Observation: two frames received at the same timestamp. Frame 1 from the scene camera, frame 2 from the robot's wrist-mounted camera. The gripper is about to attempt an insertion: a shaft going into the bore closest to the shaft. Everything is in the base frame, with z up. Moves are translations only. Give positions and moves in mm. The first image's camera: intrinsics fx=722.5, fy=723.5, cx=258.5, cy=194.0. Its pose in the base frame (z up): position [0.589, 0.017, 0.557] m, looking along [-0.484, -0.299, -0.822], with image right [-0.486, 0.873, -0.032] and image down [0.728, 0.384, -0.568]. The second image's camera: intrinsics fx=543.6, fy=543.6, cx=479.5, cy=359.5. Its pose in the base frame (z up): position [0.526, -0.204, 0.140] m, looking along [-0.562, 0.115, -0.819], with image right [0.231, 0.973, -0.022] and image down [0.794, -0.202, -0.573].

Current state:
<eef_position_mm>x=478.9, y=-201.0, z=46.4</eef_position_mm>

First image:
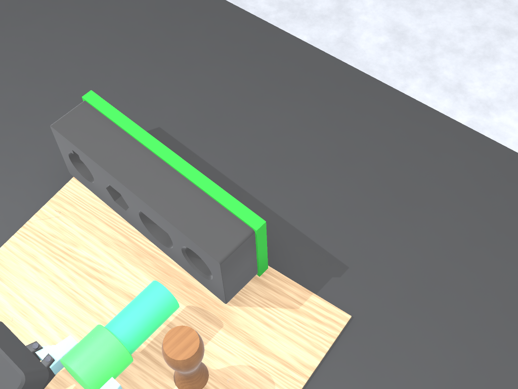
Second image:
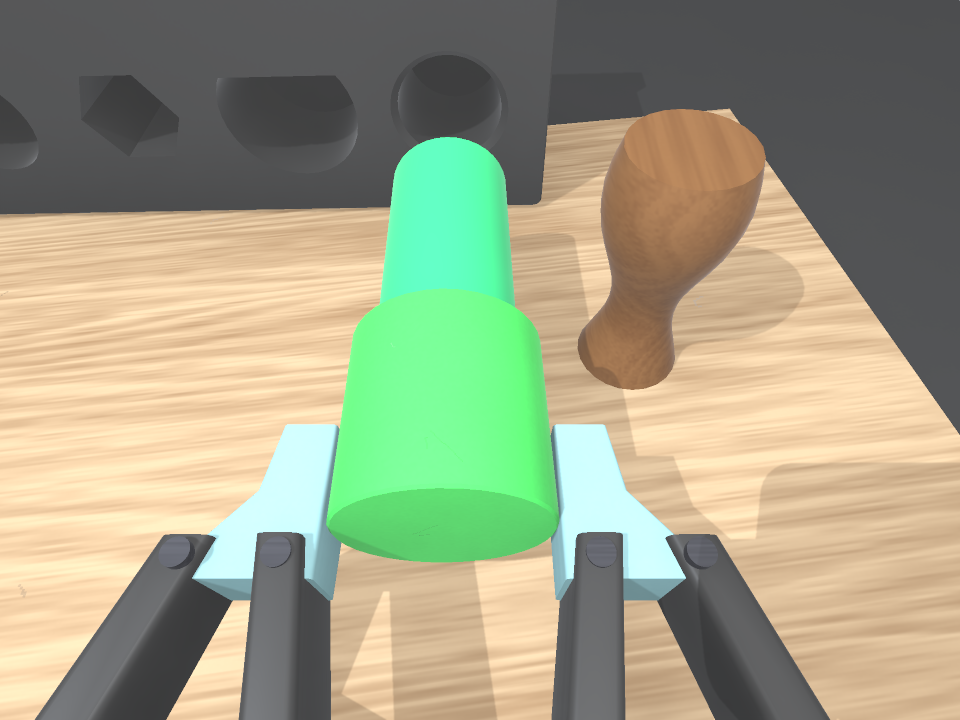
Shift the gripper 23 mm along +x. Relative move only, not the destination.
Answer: x=23.0, y=0.0, z=0.0
